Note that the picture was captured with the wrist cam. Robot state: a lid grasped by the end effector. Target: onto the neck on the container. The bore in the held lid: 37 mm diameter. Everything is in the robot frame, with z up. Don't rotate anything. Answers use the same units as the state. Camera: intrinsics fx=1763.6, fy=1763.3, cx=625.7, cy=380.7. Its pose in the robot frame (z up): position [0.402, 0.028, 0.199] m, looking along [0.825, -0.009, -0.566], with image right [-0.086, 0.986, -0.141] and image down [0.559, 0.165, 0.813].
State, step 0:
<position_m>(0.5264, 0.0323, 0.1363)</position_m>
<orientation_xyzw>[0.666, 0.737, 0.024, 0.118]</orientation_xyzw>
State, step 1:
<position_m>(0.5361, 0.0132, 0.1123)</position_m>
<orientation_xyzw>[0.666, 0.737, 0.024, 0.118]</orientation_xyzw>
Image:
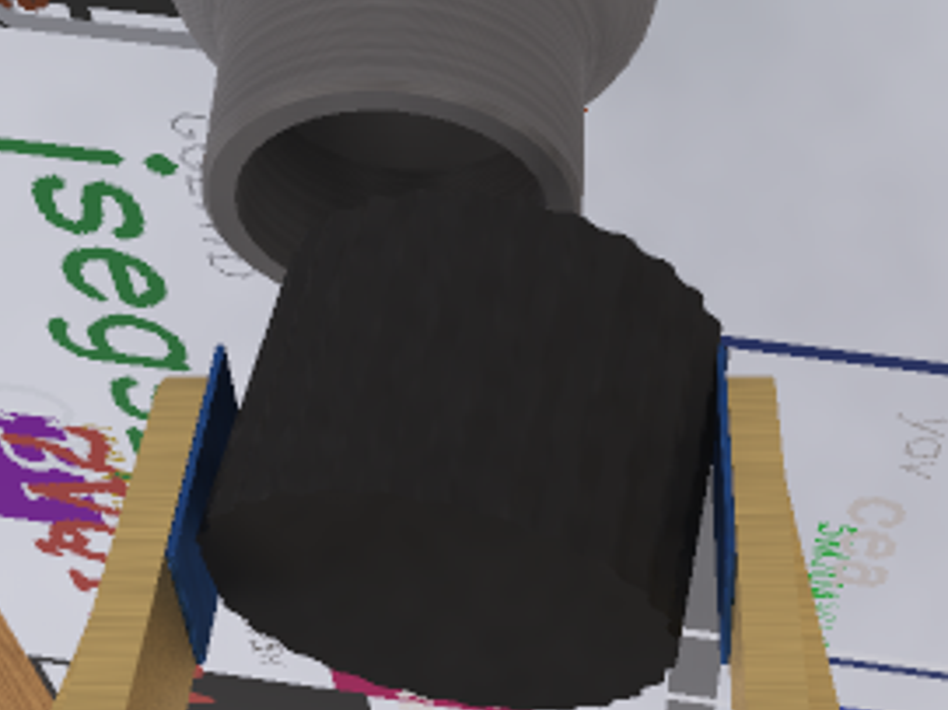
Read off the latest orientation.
[0.666, 0.737, 0.024, 0.118]
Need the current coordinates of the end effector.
(0.5361, 0.0132, 0.1123)
